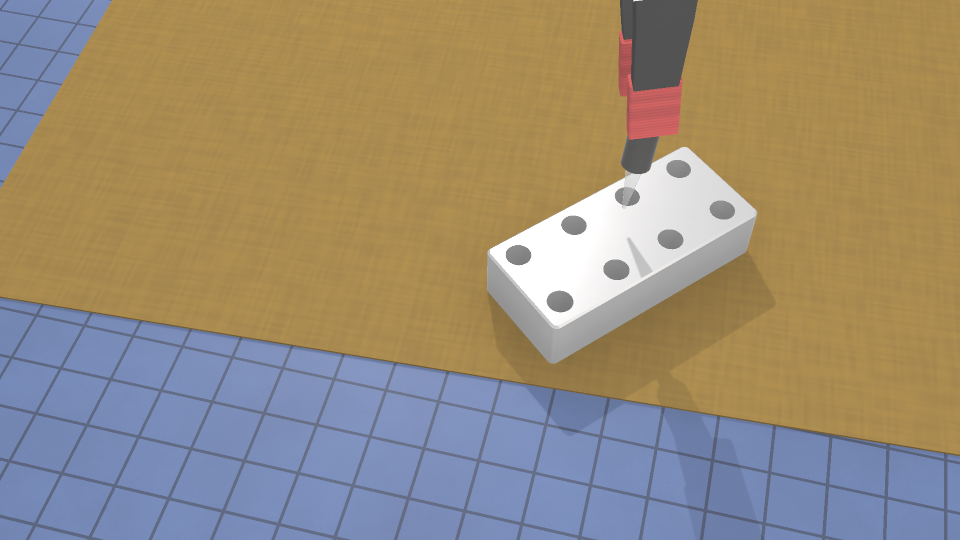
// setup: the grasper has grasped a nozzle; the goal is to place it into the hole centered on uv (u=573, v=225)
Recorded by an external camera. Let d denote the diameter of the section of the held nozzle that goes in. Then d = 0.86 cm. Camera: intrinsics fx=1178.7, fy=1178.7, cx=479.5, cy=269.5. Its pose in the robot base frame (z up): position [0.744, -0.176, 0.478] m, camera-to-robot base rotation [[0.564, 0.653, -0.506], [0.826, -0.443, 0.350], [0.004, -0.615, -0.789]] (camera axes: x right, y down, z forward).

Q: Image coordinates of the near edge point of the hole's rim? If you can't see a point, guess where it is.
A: [572, 234]

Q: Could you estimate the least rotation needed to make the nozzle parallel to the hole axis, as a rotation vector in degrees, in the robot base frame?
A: [8, 1, 0]

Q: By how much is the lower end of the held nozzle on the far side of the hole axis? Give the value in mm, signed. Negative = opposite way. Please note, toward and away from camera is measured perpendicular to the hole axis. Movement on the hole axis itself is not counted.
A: +6.7

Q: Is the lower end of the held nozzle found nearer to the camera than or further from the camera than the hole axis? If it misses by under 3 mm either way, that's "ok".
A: further

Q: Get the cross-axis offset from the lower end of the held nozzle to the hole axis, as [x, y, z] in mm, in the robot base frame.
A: [-11.1, -21.5, 0.0]

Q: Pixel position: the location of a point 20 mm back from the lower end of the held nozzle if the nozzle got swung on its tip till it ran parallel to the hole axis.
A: [628, 180]

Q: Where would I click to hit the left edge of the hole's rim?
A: [561, 223]

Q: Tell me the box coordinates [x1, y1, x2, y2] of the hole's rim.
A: [561, 215, 586, 234]

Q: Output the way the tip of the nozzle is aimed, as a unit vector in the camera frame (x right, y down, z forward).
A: [-0.11, 0.69, 0.72]

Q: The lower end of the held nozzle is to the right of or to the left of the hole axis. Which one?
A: right

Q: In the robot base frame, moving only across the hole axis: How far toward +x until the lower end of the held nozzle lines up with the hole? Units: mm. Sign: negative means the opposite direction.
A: -11.1

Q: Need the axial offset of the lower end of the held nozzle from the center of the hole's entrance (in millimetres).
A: 9.8

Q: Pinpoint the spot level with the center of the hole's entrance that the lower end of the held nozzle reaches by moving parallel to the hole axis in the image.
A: [621, 220]

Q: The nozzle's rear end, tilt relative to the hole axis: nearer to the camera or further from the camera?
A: further

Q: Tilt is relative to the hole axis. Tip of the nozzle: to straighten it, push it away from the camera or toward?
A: Away

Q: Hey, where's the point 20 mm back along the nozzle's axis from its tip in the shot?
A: [632, 177]

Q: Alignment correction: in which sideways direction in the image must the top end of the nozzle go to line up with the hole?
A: Left

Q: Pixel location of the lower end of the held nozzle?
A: [623, 207]

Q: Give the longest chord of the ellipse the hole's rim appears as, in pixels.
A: 26

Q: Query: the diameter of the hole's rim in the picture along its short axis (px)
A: 19
